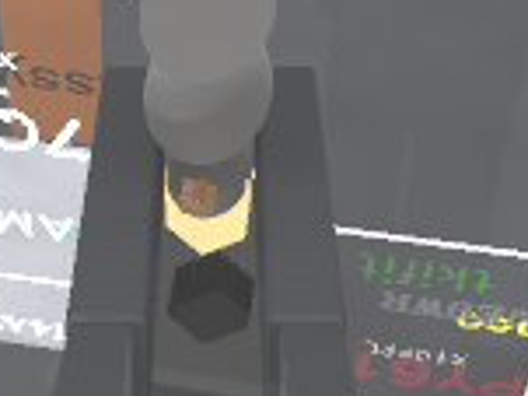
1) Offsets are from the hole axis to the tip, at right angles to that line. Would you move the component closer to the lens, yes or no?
Yes
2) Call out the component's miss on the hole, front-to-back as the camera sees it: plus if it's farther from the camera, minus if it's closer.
+1.5 mm
